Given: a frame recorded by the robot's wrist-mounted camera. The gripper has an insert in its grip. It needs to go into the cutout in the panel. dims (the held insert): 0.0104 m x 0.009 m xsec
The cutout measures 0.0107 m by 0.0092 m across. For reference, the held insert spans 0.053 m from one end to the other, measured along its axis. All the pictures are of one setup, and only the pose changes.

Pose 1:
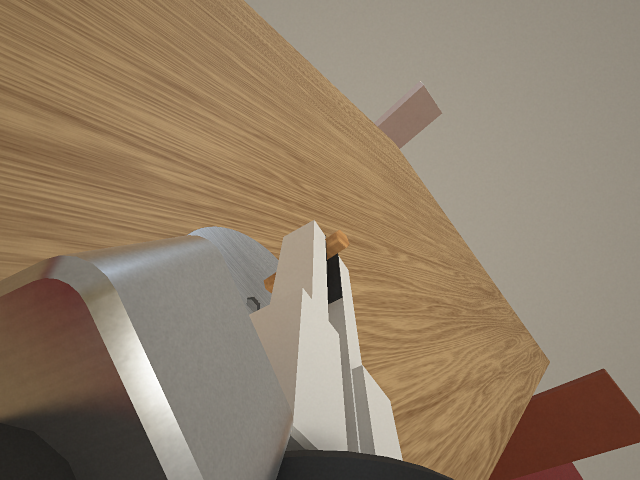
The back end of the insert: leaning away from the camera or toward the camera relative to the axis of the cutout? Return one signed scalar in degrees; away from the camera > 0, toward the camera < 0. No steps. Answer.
-4
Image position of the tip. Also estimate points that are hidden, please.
(270, 285)
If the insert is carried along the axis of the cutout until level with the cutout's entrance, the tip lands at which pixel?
(250, 301)
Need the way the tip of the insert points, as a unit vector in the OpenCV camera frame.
[-0.73, 0.49, 0.47]

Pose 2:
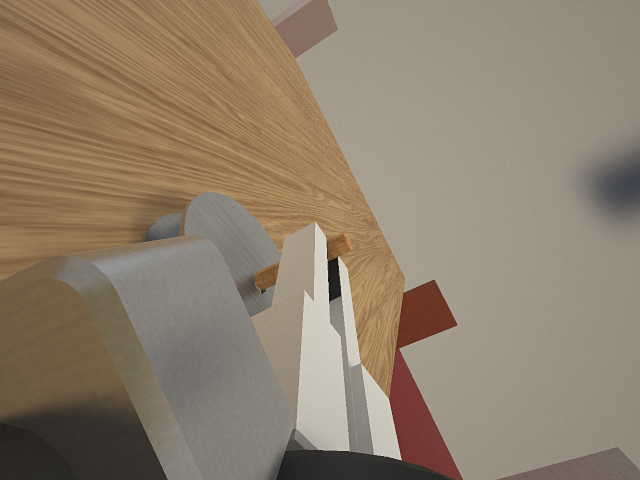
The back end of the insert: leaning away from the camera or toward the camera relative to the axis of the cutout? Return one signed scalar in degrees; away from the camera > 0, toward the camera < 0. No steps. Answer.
0
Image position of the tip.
(258, 281)
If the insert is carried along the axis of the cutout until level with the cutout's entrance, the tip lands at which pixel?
(258, 281)
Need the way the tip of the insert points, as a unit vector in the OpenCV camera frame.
[-0.88, 0.41, 0.25]

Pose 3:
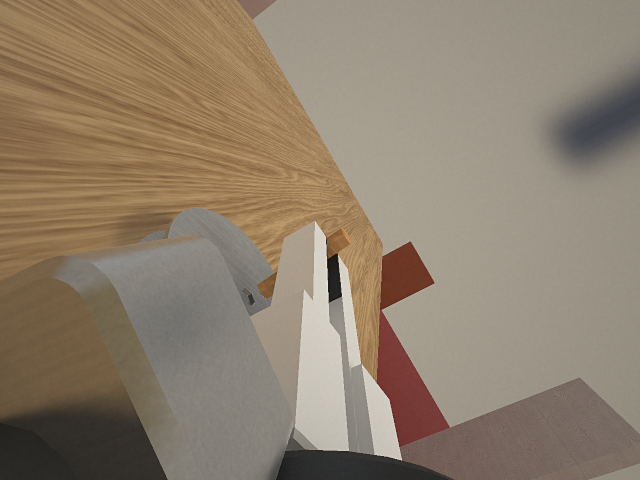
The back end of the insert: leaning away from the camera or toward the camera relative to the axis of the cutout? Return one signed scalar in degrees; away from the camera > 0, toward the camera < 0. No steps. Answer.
1
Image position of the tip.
(263, 291)
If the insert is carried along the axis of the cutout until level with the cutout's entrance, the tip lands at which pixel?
(248, 299)
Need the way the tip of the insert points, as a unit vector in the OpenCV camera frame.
[-0.81, 0.55, 0.21]

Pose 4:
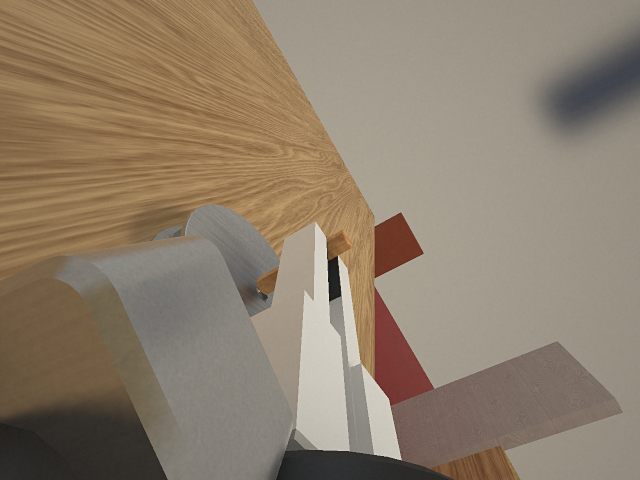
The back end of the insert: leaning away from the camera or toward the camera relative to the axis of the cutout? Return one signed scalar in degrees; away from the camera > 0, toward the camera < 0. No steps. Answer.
-1
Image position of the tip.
(261, 286)
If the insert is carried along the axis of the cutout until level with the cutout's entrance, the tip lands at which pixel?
(257, 289)
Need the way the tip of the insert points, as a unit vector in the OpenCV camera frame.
[-0.84, 0.48, 0.25]

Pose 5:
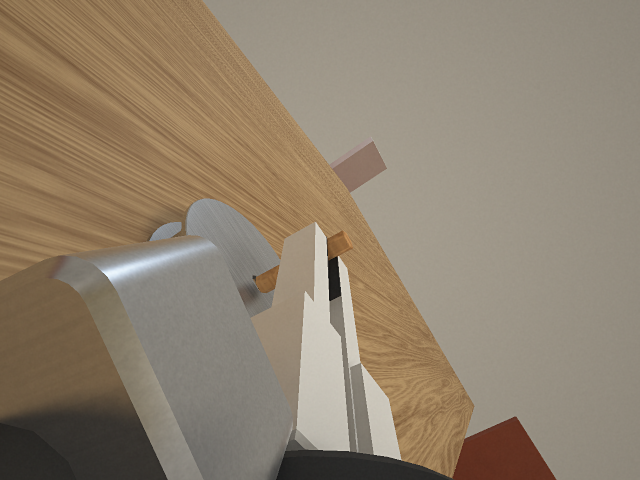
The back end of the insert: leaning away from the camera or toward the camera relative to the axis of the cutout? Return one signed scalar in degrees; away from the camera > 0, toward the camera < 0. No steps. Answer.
-2
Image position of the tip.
(260, 285)
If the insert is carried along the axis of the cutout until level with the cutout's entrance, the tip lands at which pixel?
(256, 287)
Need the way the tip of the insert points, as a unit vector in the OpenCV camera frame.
[-0.85, 0.46, 0.24]

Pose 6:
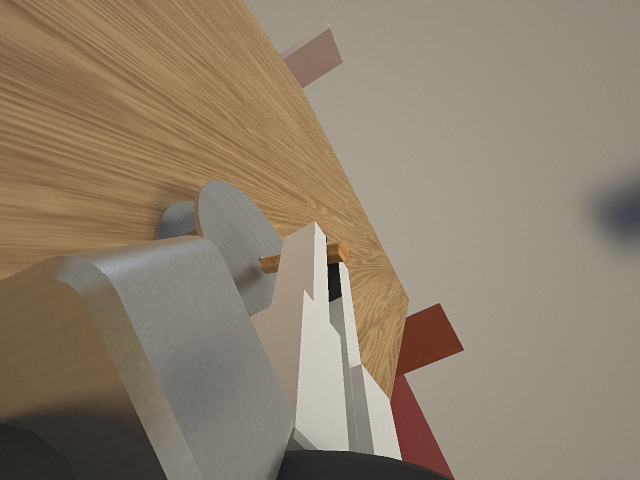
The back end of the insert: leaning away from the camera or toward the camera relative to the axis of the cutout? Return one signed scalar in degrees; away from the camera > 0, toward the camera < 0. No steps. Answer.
-24
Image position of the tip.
(266, 265)
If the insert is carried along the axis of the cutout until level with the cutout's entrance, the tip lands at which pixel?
(261, 267)
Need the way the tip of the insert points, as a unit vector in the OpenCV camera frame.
[-0.79, 0.17, 0.58]
